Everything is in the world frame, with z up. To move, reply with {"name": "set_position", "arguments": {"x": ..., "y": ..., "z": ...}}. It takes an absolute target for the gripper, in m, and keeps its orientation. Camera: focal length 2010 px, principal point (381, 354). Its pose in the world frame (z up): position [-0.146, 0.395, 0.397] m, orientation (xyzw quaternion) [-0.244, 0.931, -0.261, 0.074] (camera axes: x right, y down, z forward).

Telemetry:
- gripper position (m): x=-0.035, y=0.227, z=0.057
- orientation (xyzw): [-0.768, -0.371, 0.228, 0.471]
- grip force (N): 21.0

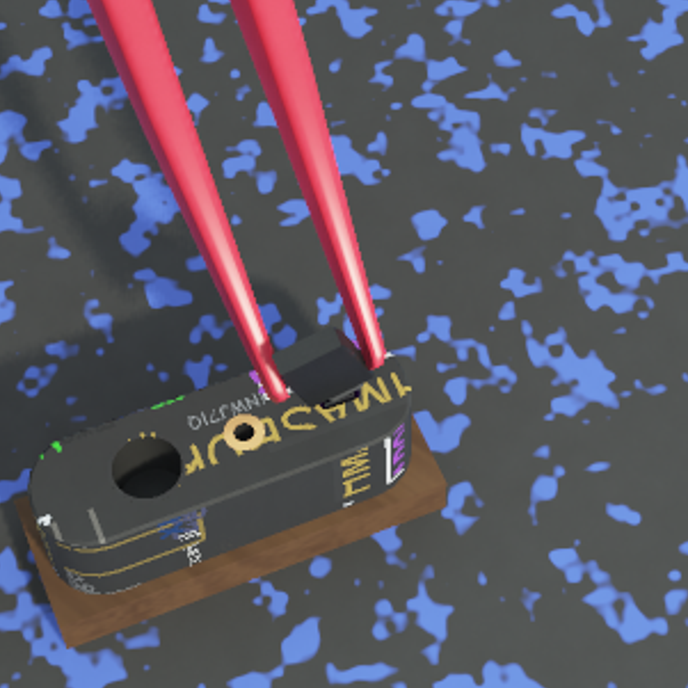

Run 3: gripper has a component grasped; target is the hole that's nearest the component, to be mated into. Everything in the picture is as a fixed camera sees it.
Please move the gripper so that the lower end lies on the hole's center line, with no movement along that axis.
{"name": "set_position", "arguments": {"x": -0.033, "y": 0.227, "z": 0.057}}
